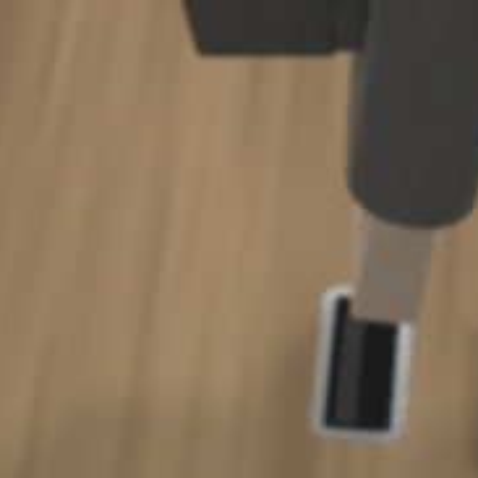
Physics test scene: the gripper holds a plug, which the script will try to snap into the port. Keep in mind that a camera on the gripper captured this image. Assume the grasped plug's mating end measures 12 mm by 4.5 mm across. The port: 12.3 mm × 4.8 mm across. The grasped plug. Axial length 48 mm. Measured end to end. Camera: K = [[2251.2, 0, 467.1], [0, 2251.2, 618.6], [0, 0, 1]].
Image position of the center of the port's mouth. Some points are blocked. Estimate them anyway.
(362, 363)
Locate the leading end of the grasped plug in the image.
(385, 258)
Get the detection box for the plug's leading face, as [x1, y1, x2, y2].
[350, 192, 418, 328]
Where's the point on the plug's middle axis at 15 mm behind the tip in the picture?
(419, 98)
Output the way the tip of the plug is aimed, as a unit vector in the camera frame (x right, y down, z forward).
[-0.18, 0.55, 0.81]
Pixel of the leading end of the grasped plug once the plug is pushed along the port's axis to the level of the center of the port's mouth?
(381, 330)
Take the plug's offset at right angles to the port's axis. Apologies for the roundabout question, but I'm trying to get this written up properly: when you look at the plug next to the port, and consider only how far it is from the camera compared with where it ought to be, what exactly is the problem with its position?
It's too far from the camera
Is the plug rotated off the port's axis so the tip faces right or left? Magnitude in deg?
6° left
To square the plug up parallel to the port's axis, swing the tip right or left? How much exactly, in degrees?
6° right
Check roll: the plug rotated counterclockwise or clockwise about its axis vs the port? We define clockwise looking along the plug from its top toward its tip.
Counterclockwise
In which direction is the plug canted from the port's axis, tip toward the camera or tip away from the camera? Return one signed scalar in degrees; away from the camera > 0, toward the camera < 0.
-1
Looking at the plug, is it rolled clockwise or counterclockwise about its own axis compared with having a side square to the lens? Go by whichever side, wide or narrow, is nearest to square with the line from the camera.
Counterclockwise
